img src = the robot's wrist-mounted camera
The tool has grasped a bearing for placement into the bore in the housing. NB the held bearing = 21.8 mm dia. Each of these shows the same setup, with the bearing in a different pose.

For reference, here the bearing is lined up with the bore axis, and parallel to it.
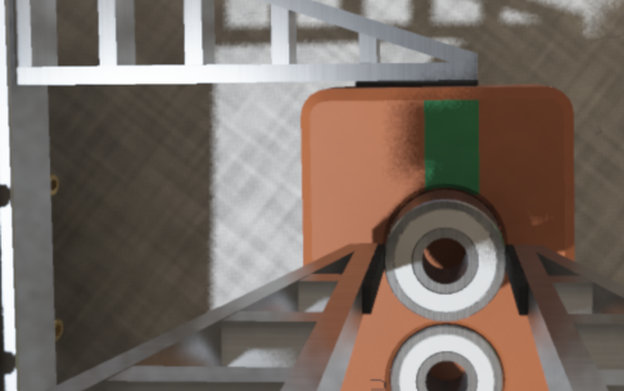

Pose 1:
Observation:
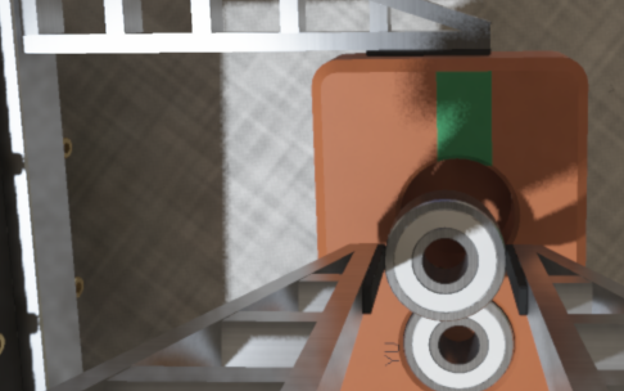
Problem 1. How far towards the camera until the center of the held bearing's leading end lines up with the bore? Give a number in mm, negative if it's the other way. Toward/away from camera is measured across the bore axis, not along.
+5.4

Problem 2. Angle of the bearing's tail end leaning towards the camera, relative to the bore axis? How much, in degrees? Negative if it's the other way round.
+6

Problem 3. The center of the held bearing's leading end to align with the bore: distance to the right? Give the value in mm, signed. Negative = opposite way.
+2.3
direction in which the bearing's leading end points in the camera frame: [0.01, -0.03, 1.00]

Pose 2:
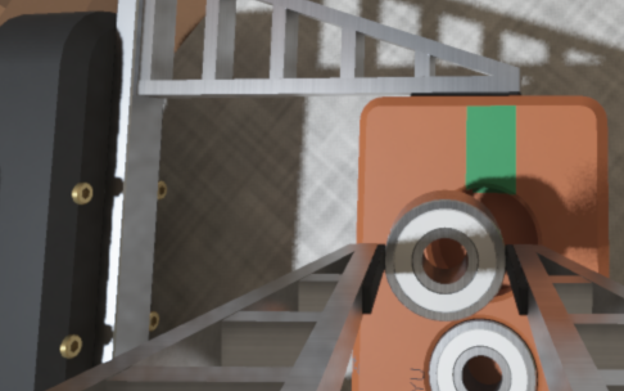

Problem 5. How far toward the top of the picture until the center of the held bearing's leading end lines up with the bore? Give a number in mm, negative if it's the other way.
-0.1

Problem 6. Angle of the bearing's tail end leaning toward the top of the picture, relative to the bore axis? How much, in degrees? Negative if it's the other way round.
-9

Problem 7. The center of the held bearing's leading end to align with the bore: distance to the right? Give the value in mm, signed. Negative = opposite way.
+5.7
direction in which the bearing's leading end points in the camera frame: [0.01, -0.03, 1.00]

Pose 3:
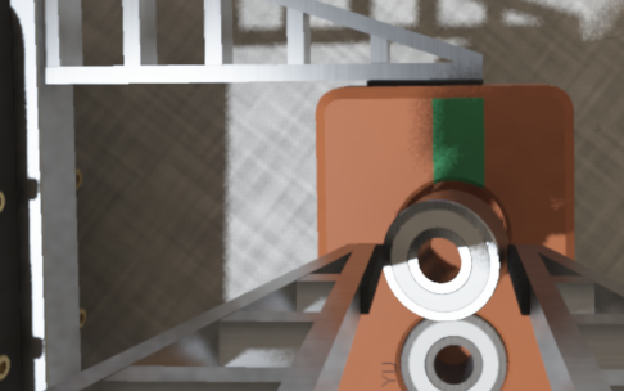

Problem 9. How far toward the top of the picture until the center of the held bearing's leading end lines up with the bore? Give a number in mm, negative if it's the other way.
-0.1

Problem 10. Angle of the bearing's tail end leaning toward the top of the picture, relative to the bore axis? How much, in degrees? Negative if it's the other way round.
0

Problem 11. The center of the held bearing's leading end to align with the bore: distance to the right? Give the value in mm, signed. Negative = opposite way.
+0.1
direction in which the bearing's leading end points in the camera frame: [0.26, -0.04, 0.96]
